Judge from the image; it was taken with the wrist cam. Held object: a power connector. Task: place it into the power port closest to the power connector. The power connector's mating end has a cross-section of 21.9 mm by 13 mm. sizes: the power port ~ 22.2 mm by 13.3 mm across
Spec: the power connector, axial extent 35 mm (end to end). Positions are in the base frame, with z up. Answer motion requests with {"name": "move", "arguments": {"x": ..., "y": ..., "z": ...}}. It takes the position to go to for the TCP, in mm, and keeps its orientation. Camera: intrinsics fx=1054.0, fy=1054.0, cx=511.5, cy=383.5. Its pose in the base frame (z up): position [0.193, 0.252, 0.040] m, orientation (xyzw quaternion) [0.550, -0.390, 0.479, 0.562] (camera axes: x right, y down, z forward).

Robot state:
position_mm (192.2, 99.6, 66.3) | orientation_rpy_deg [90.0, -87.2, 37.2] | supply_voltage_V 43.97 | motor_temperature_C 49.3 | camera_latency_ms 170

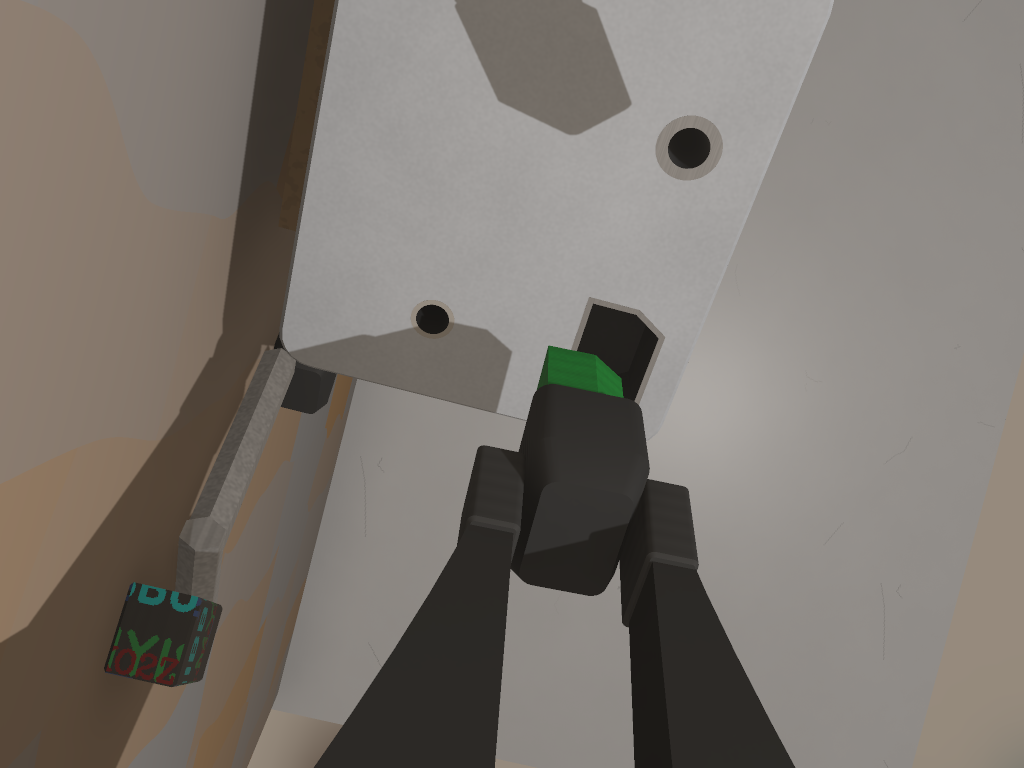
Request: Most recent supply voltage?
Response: 43.97 V
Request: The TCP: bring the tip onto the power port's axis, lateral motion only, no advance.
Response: {"name": "move", "arguments": {"x": 192.0, "y": 99.4, "z": 73.7}}
